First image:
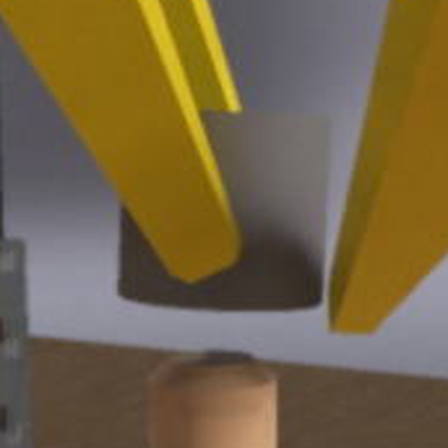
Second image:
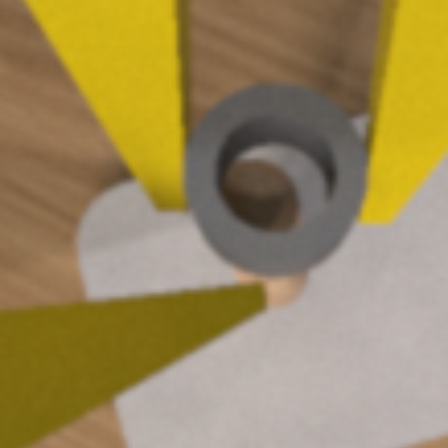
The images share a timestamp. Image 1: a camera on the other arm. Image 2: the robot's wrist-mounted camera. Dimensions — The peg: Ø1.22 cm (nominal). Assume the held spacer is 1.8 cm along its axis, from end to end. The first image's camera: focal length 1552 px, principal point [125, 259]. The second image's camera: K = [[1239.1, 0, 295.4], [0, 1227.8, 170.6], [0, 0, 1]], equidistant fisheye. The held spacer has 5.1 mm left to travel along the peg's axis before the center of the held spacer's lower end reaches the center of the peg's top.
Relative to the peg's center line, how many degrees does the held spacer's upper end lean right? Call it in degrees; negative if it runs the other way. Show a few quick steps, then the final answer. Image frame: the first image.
Bottom at [219, 299]
10 mm back along its center line: [223, 197]
If it were straight, that would be at [217, 197]
The difference has a component of 6.3 px right
At about 10.3 px/mm, that's 6.3 / 10.3 = 0.6 mm
Its upper end leans asin(0.6 / 10) = 3° that way, so its bottom points left
Final answer: 3

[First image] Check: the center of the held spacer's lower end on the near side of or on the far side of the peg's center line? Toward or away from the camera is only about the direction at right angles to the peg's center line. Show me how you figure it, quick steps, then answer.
Bottom at [219, 299], peg at [211, 357]
Gap along the axis ≈ 5.1 mm
Pushed straight on, it lands at [220, 351]
Its miss has a component of 6.1 px to the far side
Scale that way ≈ 1.95 px/mm
Offset = 6.1 / 1.95 = 3.1 mm
Final answer: Far side

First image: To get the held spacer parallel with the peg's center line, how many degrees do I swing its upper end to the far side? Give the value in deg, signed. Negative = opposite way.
-3
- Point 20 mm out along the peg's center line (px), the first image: [207, 149]
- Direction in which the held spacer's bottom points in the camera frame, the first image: [-0.04, 1.00, 0.09]
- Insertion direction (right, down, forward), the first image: [0.03, 0.99, 0.13]
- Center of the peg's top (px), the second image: [250, 201]
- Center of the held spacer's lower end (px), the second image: [274, 197]
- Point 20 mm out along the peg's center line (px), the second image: [239, 166]
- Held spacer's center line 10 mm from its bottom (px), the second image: [275, 184]
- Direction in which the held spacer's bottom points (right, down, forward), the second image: [-0.03, 0.17, 0.99]
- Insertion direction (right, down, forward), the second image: [0.03, 0.22, 0.97]
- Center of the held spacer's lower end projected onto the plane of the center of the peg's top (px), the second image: [276, 205]
